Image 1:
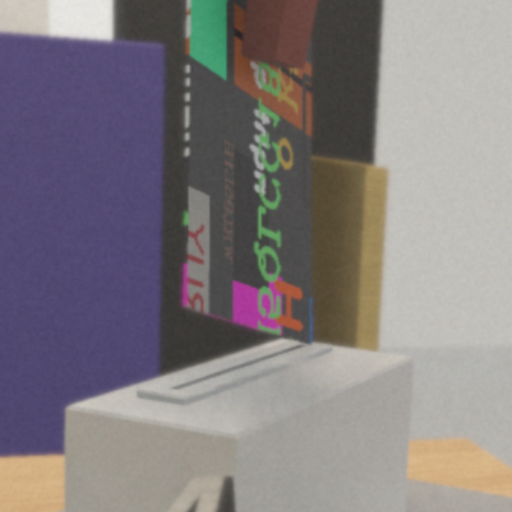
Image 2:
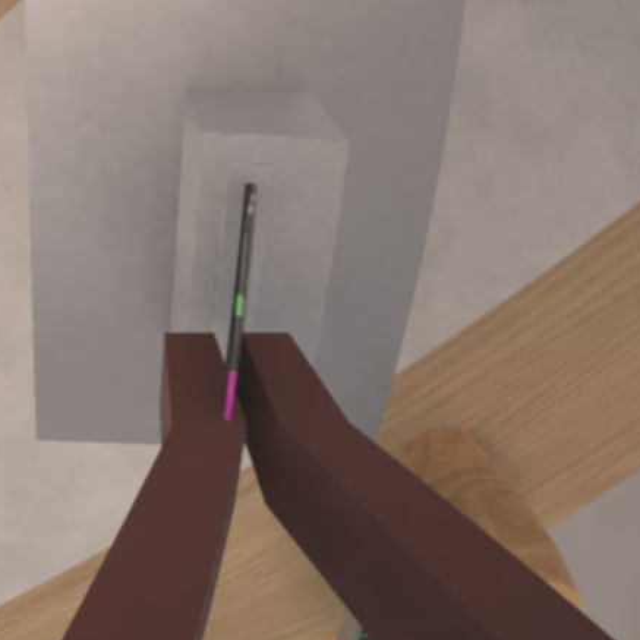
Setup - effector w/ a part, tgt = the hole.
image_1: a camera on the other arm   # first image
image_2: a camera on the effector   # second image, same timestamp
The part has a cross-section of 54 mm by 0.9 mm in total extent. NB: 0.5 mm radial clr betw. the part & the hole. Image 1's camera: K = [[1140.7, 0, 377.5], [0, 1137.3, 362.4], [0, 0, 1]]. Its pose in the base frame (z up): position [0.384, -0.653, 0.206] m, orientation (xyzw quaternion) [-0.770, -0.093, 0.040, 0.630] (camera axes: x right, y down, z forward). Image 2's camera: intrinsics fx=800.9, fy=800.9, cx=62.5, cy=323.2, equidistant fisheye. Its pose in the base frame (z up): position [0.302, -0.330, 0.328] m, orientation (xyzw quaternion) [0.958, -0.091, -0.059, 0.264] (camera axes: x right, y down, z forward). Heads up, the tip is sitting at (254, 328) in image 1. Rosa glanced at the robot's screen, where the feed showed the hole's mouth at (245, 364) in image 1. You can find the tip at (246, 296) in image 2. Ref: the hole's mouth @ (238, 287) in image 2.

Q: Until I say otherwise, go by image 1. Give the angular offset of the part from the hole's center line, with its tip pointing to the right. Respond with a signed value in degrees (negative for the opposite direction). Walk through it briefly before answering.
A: Tip at (254, 328)
50 mm back along its center line: (255, 100)
If it were straight, that would be at (262, 84)
The difference has a component of 7.2 px to the left
At about 4.82 px/mm, that's 7.2 / 4.82 = 1.5 mm
Its rear end leans asin(1.5 / 50) = 2° that way, so its tip points to the right
Final answer: 2

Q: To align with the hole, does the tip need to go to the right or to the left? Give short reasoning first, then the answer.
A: Tip at (254, 328), hole at (245, 364)
Gap along the axis ≈ 7.7 mm
Pushed straight in, it lands at (253, 363)
Its miss has a component of 7.5 px to the right
Scale that way ≈ 4.77 px/mm
Offset = 7.5 / 4.77 = 1.6 mm
Final answer: Left

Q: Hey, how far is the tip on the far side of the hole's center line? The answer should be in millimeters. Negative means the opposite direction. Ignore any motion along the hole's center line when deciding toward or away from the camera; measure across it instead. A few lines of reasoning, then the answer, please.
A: Image 1: tip at (254, 328), hole at (245, 364)
Image 2: tip at (246, 296), hole at (238, 287)
Let g be the gap along the axis, d the offset away from image 1's camera, and s the offset to the right in image 1
s ≈ 1.6 mm
In image 1 it looks 7.8 mm out along the axis: 0.98 g + 0.21 d = 7.8
In image 2 it looks 2.5 mm out along the axis: 0.49 g - 0.86 d - 0.15 s = 2.5
Solving: g = 7.7 mm, d = 1.2 mm
Final answer: 1.2

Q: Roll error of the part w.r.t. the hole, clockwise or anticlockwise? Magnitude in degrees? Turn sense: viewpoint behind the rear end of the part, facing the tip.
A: 0°

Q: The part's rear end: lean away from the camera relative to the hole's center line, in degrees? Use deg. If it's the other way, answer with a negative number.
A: 20

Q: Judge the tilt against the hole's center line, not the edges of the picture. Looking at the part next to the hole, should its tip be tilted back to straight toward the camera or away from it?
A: Its tip should be tilted back away from the camera.
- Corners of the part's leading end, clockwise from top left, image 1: (187, 308), (191, 308), (309, 344), (306, 344)
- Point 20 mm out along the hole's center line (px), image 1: (248, 270)
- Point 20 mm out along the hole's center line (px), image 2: (249, 330)
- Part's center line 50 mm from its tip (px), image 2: (237, 355)
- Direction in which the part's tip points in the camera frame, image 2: [0.25, -0.24, 0.94]
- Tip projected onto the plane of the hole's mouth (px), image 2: (242, 281)
